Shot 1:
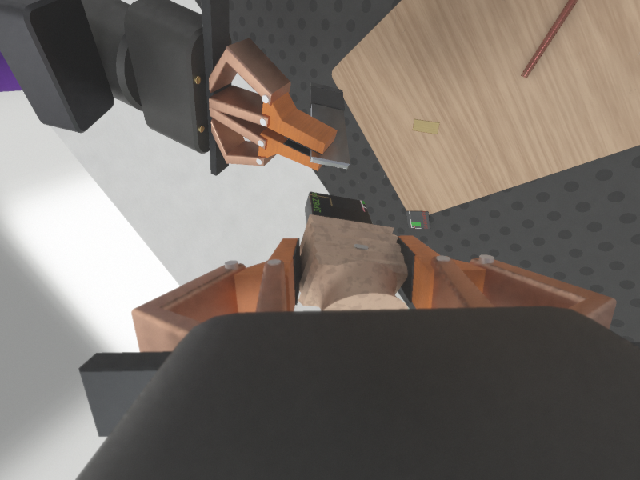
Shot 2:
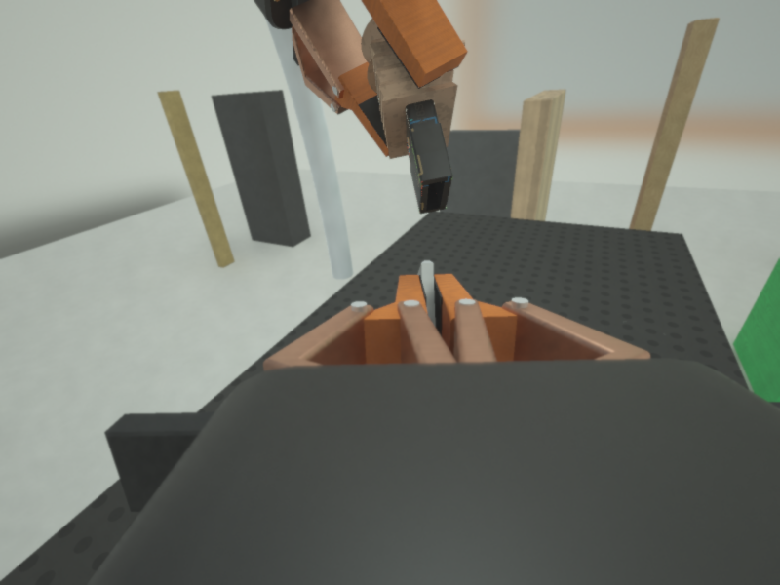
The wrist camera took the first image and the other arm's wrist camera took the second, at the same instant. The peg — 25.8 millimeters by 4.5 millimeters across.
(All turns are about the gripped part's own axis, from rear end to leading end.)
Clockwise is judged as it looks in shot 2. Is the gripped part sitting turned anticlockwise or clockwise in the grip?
Anticlockwise
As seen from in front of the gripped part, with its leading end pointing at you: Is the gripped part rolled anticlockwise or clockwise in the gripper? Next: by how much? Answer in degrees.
17 degrees anticlockwise
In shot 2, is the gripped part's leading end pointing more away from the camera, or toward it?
Toward
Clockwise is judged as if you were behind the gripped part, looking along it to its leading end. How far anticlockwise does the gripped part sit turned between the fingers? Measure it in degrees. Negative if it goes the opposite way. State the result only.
-17
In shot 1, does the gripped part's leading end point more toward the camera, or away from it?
Away
